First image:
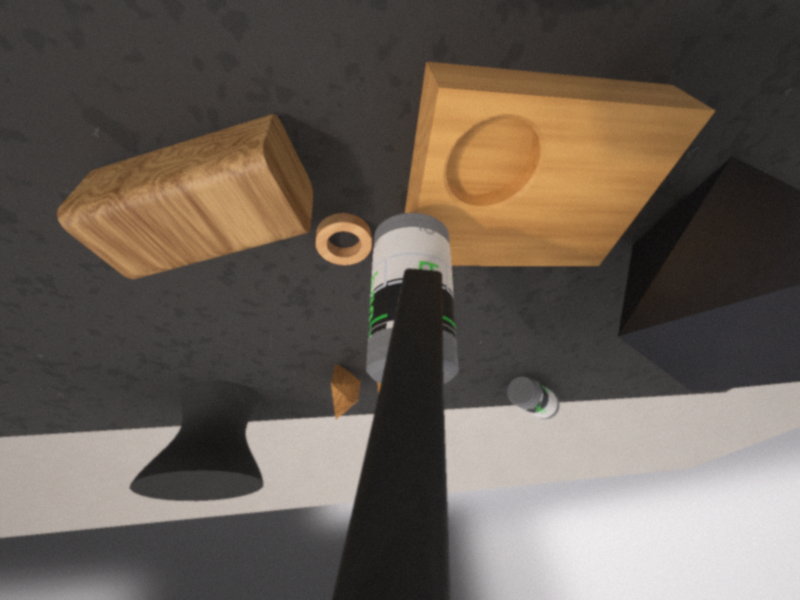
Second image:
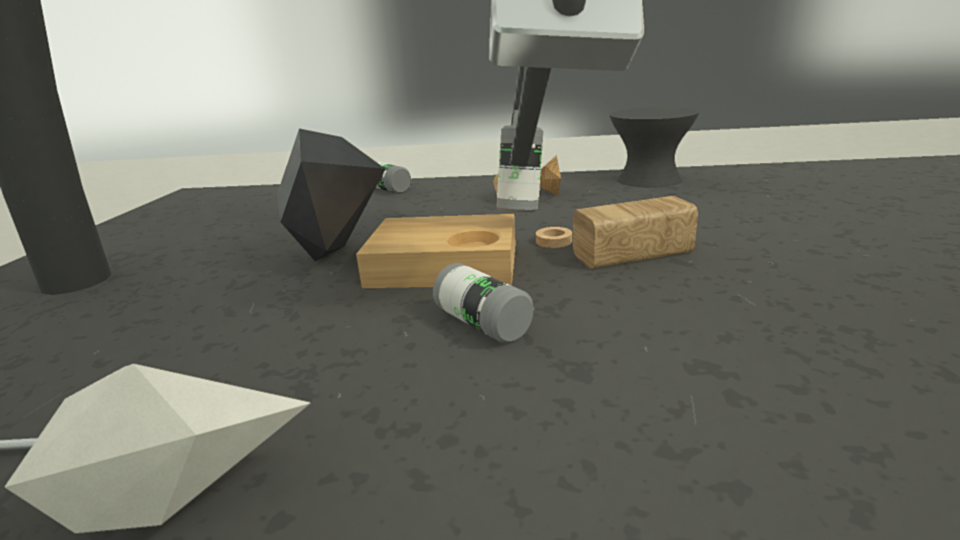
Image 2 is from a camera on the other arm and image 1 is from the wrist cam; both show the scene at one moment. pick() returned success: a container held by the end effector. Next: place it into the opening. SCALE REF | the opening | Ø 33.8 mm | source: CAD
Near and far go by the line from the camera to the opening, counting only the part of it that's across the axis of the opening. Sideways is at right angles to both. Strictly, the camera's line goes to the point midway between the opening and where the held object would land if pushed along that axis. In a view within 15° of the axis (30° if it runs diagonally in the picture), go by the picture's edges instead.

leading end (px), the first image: (411, 234)
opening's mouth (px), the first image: (493, 167)
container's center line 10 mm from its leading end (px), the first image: (411, 256)
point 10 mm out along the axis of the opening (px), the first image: (502, 183)
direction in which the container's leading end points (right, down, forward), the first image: [0.01, -0.88, 0.48]
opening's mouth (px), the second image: (473, 237)
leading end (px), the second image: (516, 210)
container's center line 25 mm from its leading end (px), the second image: (519, 172)
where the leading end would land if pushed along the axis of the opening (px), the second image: (517, 224)
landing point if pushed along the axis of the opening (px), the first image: (408, 218)
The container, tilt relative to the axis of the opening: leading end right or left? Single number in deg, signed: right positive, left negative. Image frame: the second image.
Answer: -7
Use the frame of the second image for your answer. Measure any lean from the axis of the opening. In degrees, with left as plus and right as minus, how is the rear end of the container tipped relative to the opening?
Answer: -7°
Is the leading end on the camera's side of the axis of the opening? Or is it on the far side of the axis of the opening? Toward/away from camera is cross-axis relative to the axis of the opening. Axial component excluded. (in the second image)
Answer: far side
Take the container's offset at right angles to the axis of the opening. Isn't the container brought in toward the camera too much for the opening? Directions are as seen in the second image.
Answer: No
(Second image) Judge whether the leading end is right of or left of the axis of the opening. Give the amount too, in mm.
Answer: right, 30 mm
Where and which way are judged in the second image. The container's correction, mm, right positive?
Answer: -30 mm
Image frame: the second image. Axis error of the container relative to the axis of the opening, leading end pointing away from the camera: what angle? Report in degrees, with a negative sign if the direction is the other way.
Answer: -12
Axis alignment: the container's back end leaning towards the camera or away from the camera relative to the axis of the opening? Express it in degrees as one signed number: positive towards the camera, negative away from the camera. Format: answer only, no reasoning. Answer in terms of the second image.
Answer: -12
